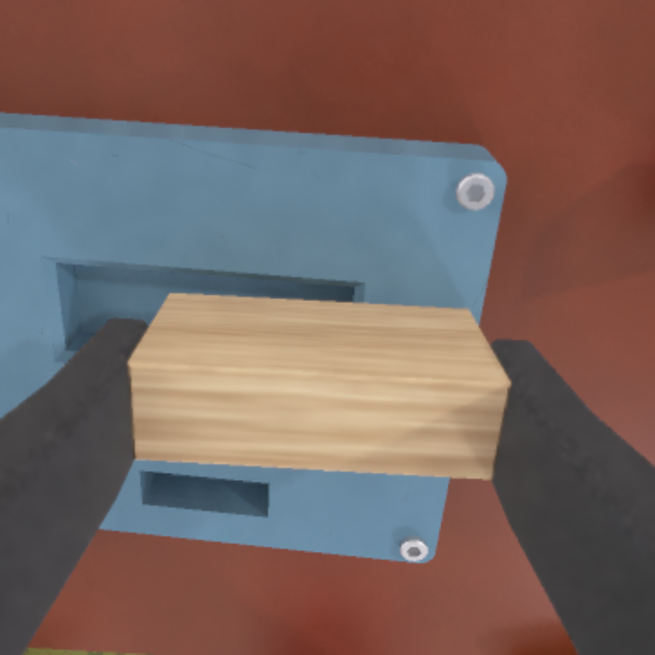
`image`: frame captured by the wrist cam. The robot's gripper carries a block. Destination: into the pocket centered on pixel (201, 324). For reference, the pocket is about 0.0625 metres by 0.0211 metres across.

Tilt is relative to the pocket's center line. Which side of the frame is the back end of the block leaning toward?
Right
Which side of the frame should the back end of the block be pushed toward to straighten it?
Left
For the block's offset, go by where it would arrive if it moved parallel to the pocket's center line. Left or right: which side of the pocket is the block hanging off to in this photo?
right
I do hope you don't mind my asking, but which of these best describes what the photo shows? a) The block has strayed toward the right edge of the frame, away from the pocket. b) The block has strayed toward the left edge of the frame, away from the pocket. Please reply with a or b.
a
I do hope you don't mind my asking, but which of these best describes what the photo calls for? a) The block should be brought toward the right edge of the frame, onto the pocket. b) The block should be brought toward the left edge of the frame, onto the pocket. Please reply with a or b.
b
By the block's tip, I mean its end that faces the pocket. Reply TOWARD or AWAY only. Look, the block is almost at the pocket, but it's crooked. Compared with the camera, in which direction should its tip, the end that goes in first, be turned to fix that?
TOWARD
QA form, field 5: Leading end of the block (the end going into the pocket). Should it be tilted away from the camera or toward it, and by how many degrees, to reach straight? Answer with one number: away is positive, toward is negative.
-4°
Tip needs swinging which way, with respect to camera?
Toward the camera.
